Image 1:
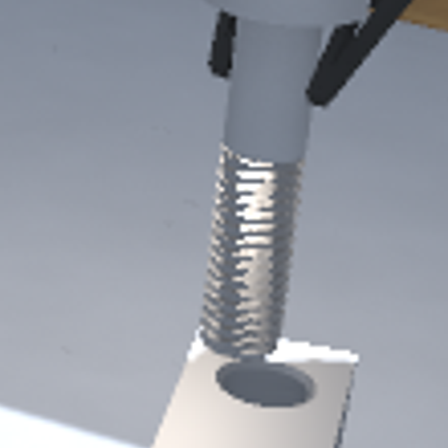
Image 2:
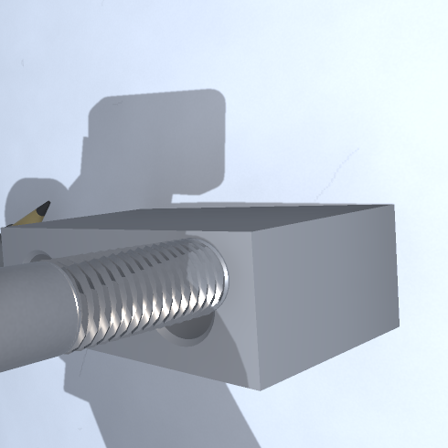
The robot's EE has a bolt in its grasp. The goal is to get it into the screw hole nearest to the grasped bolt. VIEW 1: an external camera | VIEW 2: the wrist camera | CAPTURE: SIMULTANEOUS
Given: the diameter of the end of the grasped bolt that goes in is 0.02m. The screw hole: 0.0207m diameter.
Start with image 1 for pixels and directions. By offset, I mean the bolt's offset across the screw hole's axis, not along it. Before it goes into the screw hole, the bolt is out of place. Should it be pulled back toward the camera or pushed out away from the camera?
Pulled back
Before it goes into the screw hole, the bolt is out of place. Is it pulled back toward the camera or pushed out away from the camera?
Pushed out
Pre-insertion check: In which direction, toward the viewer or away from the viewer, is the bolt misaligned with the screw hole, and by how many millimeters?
Away from the viewer, 10.9 mm
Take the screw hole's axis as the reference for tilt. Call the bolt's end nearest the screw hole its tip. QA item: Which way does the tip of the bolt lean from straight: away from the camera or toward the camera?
The tip leans 1.8° toward the camera.
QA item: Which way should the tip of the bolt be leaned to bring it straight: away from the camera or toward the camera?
The tip should be leaned 1.8° away from the camera.
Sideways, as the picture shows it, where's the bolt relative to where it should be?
Too far left
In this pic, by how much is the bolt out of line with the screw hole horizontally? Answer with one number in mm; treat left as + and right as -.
+7.8 mm
